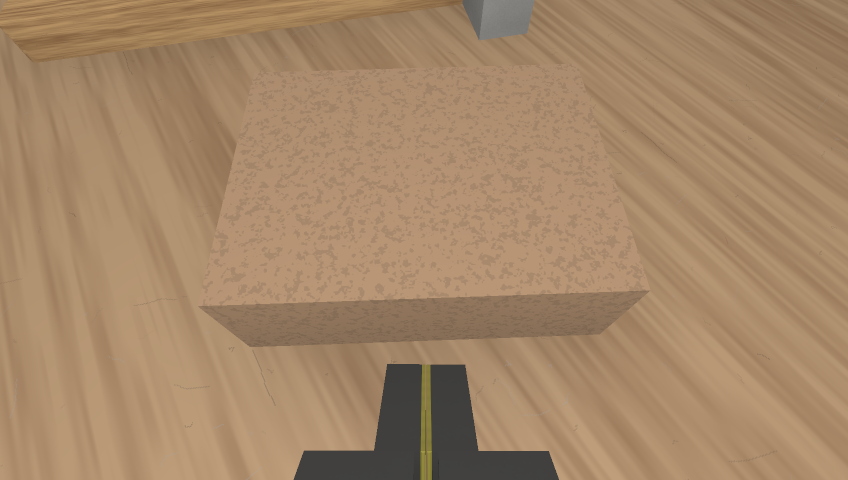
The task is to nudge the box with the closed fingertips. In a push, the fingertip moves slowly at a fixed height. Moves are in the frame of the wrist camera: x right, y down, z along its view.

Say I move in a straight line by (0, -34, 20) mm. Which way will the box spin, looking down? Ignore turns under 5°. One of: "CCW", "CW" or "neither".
neither
